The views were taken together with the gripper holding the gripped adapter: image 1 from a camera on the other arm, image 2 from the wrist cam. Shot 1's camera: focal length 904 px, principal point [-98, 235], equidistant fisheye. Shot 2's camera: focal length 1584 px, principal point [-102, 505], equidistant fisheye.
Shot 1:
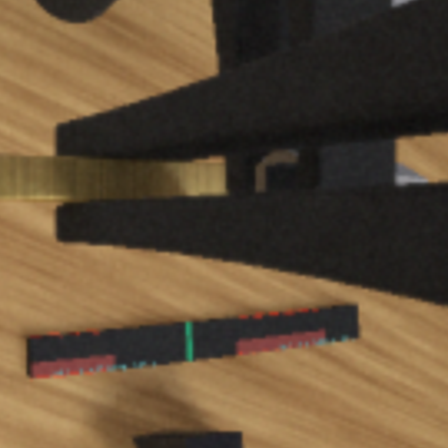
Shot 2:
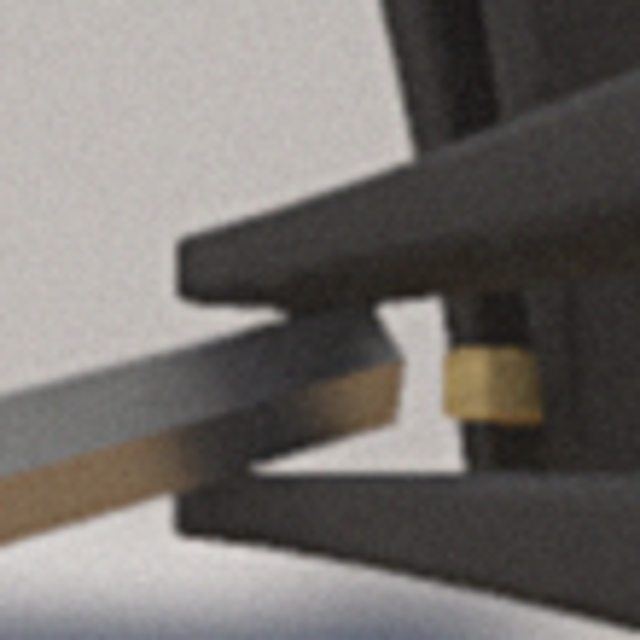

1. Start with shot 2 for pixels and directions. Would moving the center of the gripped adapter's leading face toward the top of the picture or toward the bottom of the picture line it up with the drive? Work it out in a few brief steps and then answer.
Leading end at [364, 362], drive at [464, 383]
Gap along the axis ≈ 12.3 mm
Pushed straight on, it lands at [466, 369]
Its miss has a component of 13.5 px toward the top of the picture
Scale that way ≈ 10.58 px/mm
Offset = 13.5 / 10.58 = 1.3 mm
So: Down
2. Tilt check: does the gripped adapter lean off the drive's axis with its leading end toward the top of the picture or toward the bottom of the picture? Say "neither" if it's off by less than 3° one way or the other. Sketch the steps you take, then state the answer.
Leading end at [364, 362]
30 mm back along its center line: [78, 445]
If it were straight, that would be at [71, 344]
The difference has a component of 100.1 px toward the bottom of the picture
At about 12.29 px/mm, that's 100.1 / 12.29 = 8.1 mm
Its rear end leans asin(8.1 / 30) = 16° that way, so its leading end points toward the top of the picture
So: Up
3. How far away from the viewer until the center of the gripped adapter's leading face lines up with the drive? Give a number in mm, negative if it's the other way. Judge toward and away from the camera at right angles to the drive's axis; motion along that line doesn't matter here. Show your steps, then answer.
Shot 2: leading end at [364, 362], drive at [464, 383]
Shot 1: leading end at [281, 183], drive at [215, 183]
Let g be the gap along the axis, d the offset away from shot 2's camera, and s the offset downward in shot 2
s ≈ -1.3 mm
In shot 2 it looks 9.2 mm out along the axis: 0.75 g + 0.66 d = 9.2
In shot 1 it looks -0.4 mm across the axis (down is positive): 0.99 d + 0.16 s = -0.4
Solving: g = 12.4 mm, d = -0.2 mm
So: 0.2
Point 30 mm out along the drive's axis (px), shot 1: [354, 188]
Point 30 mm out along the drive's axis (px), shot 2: [198, 367]
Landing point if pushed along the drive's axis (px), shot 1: [219, 181]
